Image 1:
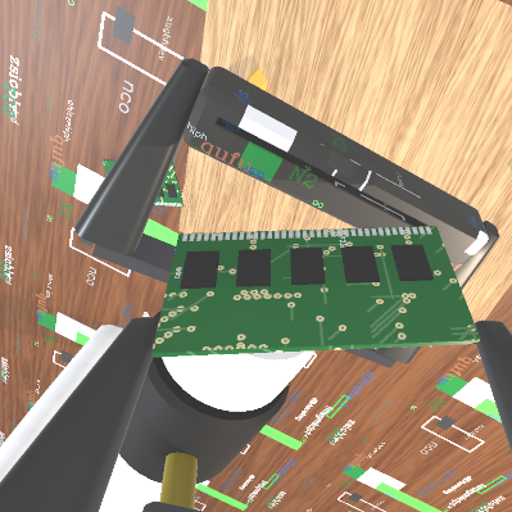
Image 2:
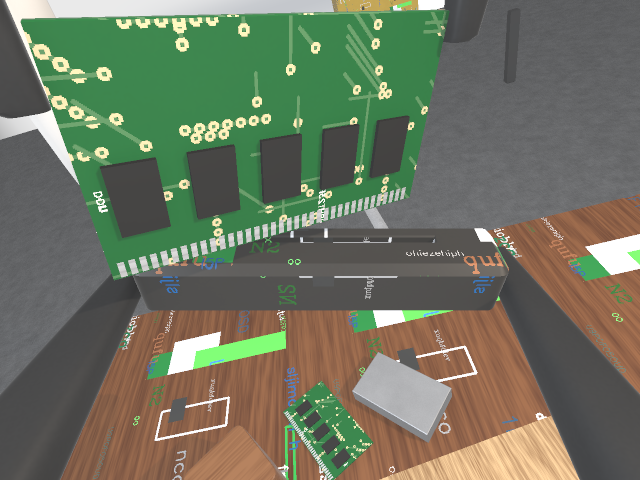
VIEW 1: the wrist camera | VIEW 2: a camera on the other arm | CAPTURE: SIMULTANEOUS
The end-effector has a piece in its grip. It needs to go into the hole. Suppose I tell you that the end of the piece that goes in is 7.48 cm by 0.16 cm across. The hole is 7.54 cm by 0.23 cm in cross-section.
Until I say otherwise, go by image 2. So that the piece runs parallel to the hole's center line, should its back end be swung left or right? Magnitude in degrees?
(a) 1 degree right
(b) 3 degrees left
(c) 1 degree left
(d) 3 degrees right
b

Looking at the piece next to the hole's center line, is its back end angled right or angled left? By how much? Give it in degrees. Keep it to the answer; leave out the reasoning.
right, 3 degrees

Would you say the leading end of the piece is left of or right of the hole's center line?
left

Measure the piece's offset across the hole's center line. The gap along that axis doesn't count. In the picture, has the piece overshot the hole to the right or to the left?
It has overshot to the left.

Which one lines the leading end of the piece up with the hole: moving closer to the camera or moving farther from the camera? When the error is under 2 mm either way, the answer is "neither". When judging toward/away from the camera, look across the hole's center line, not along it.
farther

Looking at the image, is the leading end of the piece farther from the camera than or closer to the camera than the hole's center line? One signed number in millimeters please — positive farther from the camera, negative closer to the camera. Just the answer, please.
-11.3

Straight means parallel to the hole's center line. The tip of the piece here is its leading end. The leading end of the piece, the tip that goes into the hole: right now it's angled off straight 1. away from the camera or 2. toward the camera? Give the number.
2

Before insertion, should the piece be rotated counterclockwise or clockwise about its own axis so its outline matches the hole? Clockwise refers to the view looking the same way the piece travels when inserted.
clockwise

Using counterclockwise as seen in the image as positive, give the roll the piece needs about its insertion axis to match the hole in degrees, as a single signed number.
-29
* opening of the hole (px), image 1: [337, 183]
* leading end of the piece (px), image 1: [309, 231]
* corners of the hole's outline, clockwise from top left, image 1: [222, 119], [436, 230], [432, 235], [219, 126]
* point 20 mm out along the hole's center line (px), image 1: [338, 223]
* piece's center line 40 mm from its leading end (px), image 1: [317, 332]
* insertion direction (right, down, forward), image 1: [0.00, -0.71, 0.70]
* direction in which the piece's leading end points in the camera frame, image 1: [-0.06, -0.70, 0.71]
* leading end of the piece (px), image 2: [285, 230]
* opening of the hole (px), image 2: [300, 239]
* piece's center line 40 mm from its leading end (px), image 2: [284, 46]
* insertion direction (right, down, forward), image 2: [0.00, 0.77, 0.64]
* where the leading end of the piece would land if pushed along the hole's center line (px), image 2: [287, 267]
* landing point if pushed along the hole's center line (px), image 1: [310, 207]
